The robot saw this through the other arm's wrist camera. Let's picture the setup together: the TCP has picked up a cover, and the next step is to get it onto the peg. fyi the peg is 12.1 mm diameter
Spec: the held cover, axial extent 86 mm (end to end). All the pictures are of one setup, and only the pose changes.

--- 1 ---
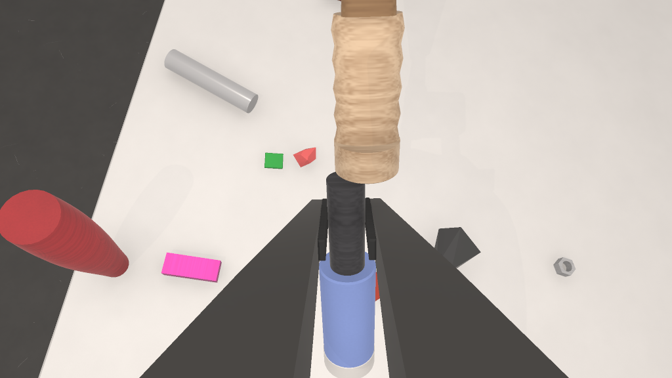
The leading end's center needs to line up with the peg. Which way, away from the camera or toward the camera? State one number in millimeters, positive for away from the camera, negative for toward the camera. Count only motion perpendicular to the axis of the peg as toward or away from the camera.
-5.8

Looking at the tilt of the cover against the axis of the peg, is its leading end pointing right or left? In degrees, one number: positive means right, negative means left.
0

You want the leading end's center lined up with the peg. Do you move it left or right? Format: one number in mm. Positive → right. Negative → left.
-6.6

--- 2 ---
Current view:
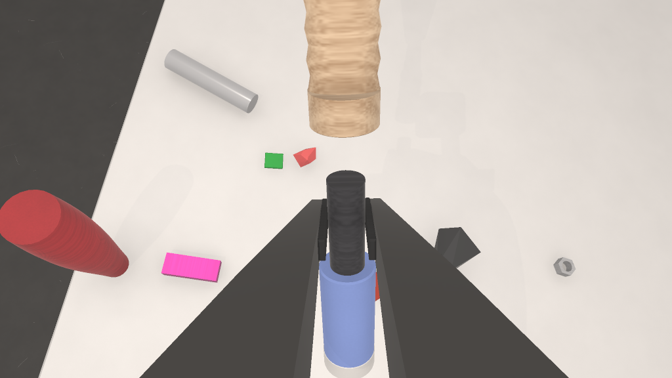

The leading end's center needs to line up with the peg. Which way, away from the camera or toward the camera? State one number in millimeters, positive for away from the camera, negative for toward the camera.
0.0

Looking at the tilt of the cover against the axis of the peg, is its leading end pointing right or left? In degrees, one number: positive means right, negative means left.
0

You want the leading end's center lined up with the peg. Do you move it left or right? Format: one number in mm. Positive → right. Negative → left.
0.0

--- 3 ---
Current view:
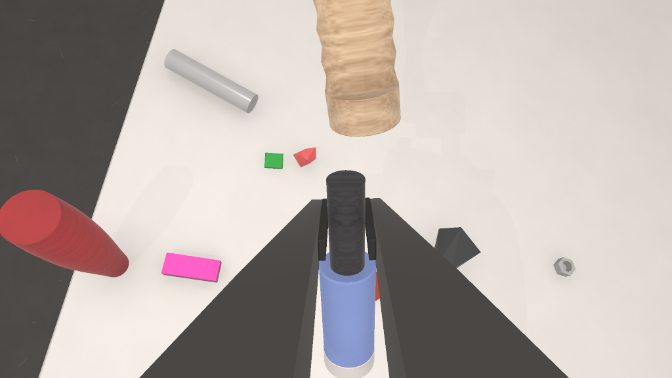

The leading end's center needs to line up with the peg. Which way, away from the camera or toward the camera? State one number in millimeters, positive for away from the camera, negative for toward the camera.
0.5

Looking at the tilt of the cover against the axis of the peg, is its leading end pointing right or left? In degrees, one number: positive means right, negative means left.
6

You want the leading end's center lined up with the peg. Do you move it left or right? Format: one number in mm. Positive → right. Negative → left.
-5.8

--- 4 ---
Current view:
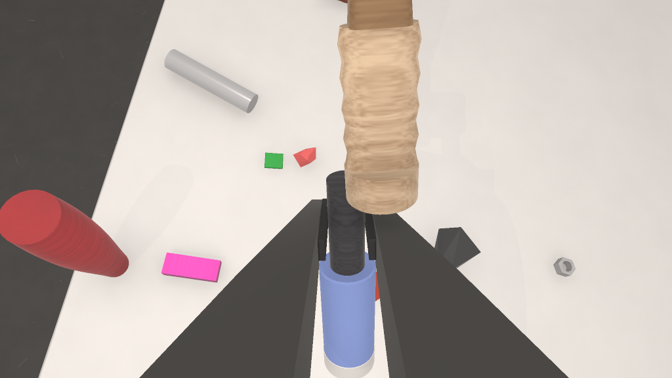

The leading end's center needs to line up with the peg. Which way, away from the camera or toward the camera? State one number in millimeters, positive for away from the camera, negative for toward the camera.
10.7

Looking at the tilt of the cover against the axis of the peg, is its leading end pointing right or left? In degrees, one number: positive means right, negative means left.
2

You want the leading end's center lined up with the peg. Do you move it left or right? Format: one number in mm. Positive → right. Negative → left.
-10.6

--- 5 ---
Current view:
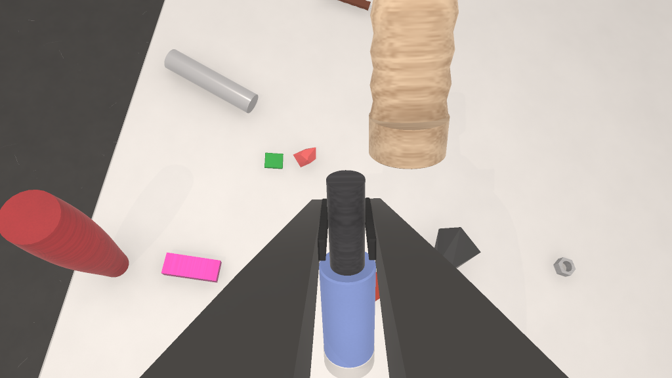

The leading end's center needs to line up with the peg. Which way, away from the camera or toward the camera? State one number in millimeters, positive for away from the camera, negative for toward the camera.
11.2

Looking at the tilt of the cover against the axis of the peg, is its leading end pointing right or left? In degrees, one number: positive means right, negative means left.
0

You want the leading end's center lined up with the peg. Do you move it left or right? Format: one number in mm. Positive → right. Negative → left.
-17.2

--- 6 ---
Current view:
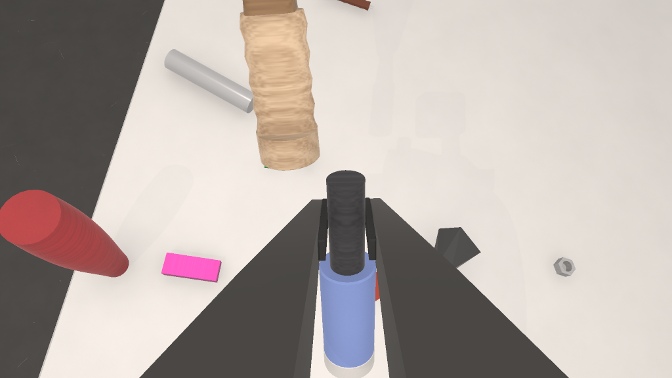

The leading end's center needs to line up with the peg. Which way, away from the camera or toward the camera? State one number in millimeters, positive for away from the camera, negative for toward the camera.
-17.0

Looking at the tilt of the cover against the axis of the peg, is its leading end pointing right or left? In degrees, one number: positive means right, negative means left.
2

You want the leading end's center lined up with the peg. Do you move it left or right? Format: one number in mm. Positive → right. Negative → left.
17.3

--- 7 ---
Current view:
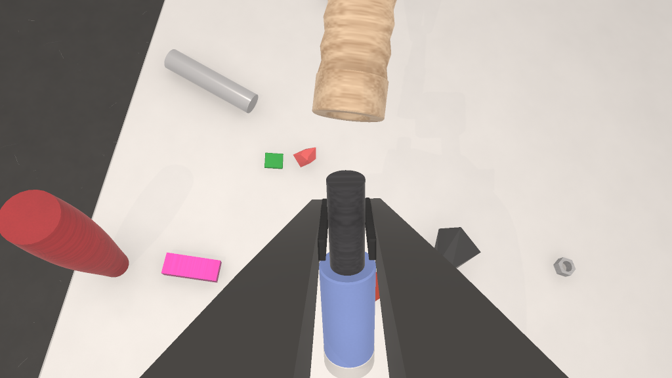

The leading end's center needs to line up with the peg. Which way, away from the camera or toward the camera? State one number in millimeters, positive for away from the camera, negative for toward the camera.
2.5

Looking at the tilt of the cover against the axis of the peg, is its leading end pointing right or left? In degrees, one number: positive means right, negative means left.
-8

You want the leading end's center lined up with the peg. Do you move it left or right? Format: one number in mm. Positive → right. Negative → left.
-1.0

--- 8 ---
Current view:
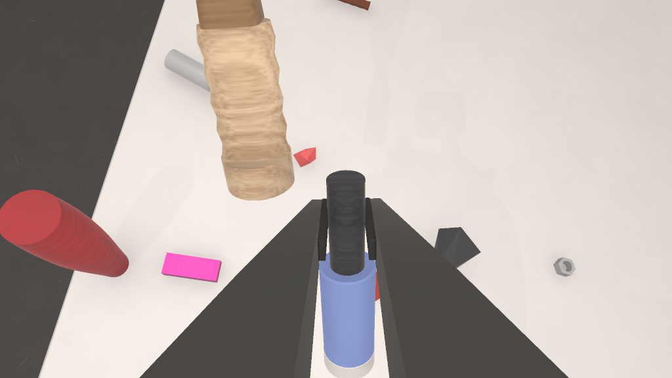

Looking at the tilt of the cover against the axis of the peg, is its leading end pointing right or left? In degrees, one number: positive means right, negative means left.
2

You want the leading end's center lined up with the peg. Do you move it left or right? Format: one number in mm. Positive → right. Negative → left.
25.6
